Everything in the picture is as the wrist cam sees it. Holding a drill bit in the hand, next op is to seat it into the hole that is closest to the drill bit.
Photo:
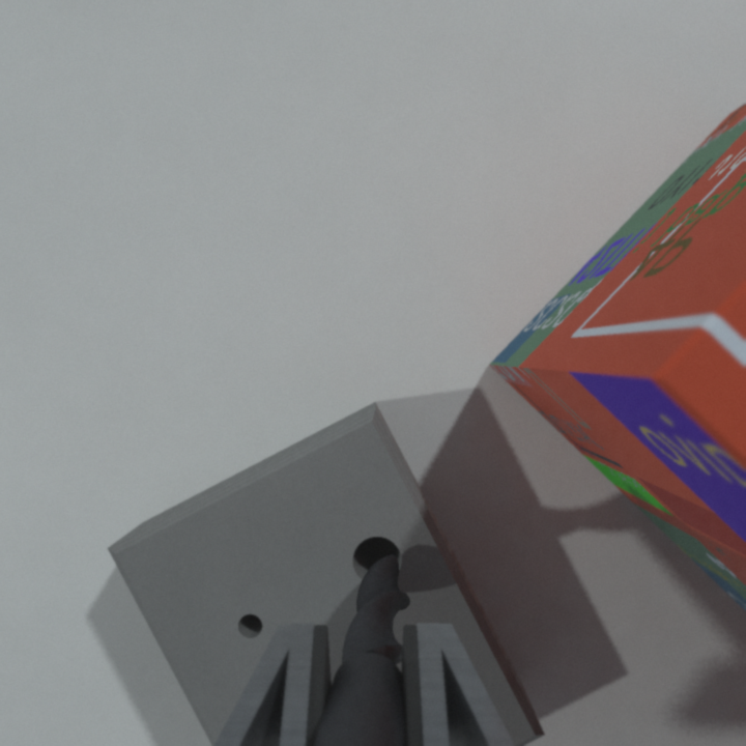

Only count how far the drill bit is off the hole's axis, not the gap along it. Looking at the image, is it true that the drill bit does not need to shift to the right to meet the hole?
Yes

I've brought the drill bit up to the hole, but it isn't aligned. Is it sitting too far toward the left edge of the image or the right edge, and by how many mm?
The right edge, 1.6 mm

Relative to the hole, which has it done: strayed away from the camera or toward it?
away

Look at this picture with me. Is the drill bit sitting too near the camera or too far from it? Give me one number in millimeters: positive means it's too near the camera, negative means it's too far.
-2.1 mm

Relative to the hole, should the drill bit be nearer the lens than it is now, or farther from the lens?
Nearer

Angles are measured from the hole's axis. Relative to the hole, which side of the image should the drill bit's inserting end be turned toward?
Left
